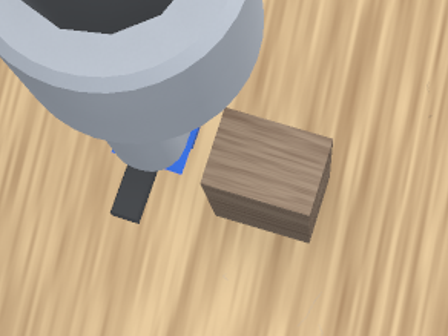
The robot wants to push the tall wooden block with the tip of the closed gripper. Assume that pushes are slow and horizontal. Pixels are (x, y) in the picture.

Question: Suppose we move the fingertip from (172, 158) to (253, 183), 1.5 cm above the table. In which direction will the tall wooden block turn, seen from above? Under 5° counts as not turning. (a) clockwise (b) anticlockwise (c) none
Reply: c
